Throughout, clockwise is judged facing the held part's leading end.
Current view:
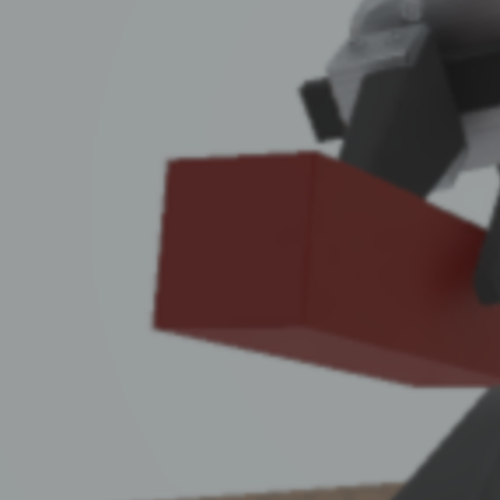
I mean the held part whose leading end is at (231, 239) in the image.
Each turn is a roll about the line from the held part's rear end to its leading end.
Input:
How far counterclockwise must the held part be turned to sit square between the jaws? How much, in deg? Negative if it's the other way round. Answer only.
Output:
9
